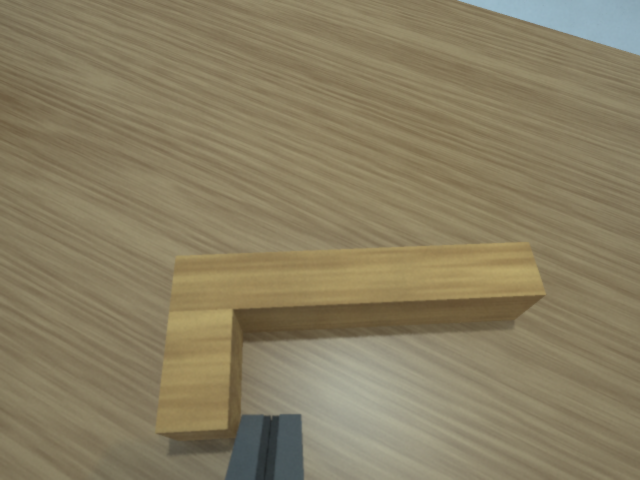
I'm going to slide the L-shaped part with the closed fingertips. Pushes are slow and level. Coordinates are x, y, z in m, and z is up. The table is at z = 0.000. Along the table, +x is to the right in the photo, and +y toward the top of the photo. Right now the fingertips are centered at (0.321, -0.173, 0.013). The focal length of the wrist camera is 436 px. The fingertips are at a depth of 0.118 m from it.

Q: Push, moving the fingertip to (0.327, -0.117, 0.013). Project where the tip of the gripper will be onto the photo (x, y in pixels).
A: (298, 243)

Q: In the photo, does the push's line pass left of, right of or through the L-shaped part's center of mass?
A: Left of it

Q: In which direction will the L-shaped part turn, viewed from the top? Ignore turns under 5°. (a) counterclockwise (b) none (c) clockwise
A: c

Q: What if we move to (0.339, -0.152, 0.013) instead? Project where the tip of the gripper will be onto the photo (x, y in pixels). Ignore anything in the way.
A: (337, 348)
